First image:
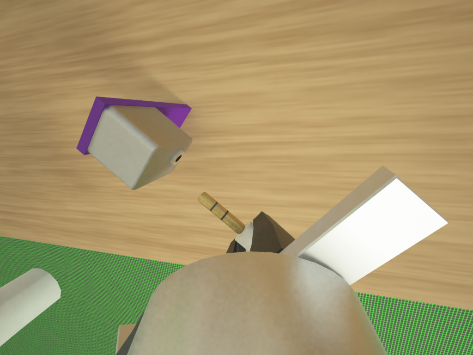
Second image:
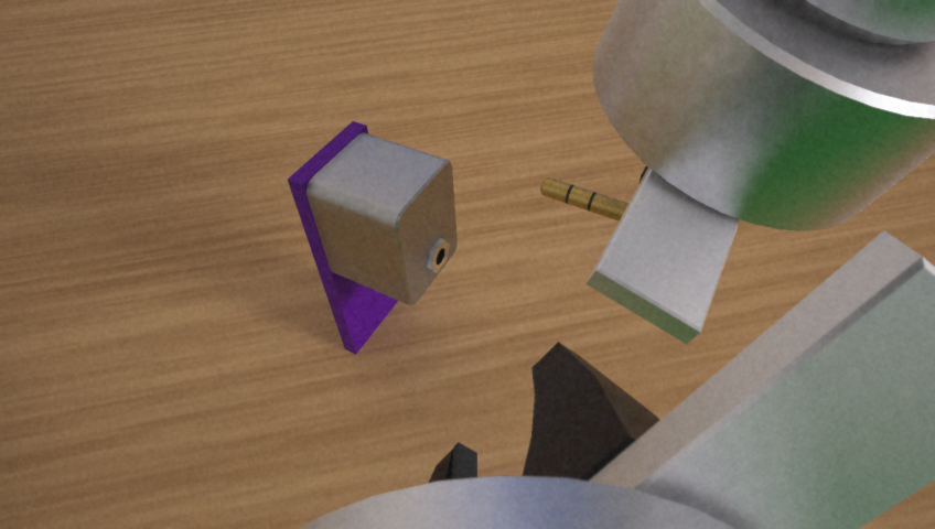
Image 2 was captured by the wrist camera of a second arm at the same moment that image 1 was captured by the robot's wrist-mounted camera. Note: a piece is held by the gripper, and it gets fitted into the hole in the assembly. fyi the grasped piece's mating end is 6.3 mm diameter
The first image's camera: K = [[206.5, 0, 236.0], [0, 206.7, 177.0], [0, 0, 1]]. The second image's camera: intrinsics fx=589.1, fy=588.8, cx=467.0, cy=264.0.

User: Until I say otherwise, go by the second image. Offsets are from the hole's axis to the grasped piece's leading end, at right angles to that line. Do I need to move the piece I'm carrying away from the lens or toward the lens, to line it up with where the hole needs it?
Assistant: I need to move it away from the lens.
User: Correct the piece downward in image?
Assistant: Yes
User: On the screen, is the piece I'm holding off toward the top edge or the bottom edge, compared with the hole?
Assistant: top
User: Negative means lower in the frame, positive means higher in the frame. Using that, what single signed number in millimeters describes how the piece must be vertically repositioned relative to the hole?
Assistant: -36 mm
